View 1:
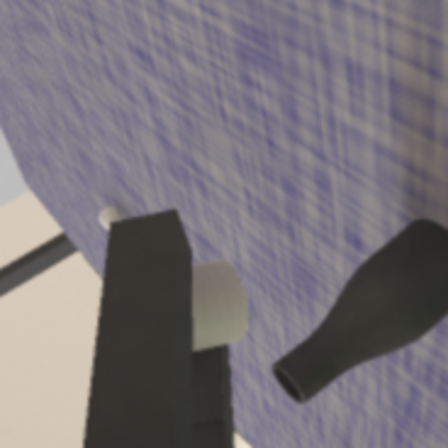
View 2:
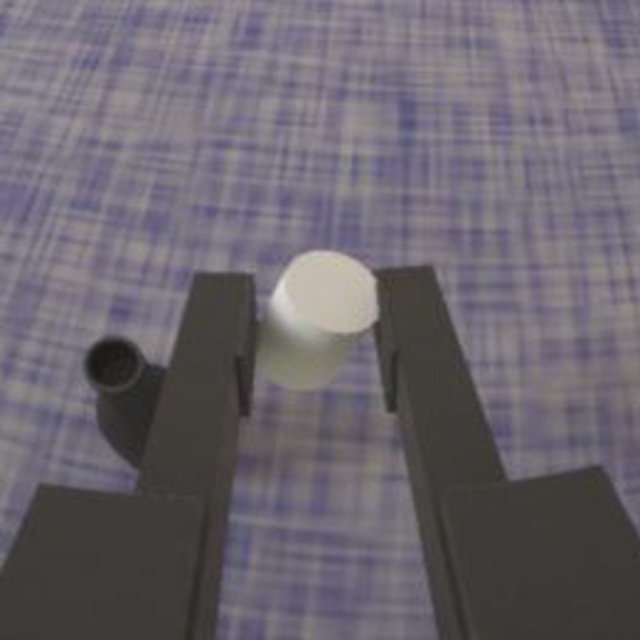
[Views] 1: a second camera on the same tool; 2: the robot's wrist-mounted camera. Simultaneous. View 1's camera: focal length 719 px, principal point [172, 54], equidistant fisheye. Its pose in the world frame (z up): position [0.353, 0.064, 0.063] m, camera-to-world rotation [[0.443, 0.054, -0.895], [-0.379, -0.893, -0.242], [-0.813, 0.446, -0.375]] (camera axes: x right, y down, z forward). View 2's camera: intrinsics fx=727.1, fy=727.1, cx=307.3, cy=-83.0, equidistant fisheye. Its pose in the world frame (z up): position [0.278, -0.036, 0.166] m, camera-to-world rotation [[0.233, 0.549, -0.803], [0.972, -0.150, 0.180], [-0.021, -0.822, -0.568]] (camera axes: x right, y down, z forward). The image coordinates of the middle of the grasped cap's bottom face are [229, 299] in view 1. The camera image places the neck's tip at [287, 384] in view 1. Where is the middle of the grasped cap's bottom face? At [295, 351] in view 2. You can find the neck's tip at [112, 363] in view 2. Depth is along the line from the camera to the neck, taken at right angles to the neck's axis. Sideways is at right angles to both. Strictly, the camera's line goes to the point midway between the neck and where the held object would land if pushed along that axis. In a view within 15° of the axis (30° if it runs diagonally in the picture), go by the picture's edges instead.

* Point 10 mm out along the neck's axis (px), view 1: [257, 407]
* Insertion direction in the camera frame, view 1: [0.81, -0.45, 0.38]
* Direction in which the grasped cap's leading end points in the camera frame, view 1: [0.93, -0.08, 0.35]
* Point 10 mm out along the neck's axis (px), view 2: [101, 347]
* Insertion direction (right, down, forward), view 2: [0.02, 0.82, 0.57]
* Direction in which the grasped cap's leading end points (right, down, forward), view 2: [-0.32, 0.87, 0.38]
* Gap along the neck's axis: 7 mm
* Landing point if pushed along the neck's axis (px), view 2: [296, 362]
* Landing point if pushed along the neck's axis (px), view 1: [253, 282]

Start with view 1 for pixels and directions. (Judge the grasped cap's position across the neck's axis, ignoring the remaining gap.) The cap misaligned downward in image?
No

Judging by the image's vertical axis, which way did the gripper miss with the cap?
Up

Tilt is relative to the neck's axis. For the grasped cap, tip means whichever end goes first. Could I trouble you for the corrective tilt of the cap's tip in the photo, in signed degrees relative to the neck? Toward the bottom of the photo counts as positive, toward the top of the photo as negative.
-20°

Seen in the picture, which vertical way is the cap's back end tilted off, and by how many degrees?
Up, 20°

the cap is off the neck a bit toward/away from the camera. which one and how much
toward, 31 mm

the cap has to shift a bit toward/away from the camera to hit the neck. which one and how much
away, 31 mm

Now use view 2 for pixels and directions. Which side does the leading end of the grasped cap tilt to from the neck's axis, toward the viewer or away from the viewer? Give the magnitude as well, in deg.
Toward, 1 deg
